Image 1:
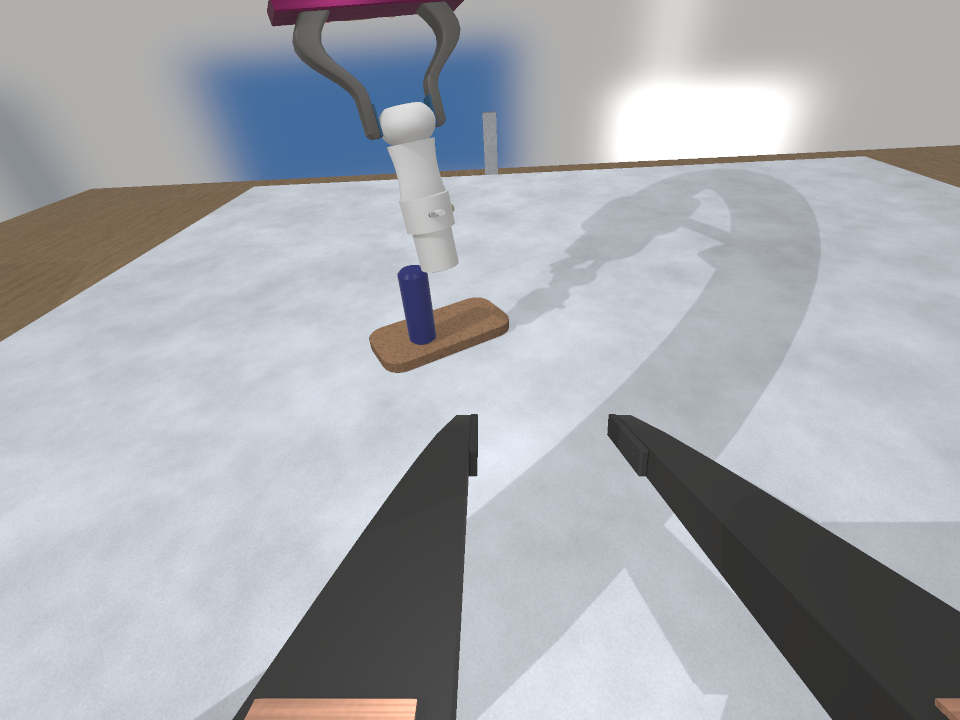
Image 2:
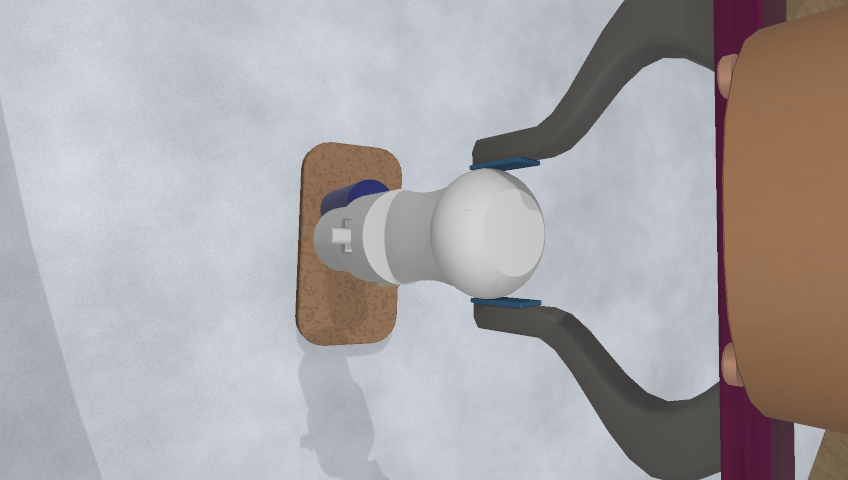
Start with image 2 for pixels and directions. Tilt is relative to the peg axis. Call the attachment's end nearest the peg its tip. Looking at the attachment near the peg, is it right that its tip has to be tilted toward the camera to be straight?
No
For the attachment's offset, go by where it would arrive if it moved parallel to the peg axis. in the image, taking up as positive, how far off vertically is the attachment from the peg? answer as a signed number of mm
-12.0 mm
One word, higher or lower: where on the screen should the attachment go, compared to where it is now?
higher
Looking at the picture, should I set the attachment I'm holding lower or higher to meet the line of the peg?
higher
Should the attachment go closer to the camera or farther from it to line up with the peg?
Farther
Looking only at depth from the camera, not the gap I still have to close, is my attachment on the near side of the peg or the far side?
It's on the near side.
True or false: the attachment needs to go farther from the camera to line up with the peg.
True
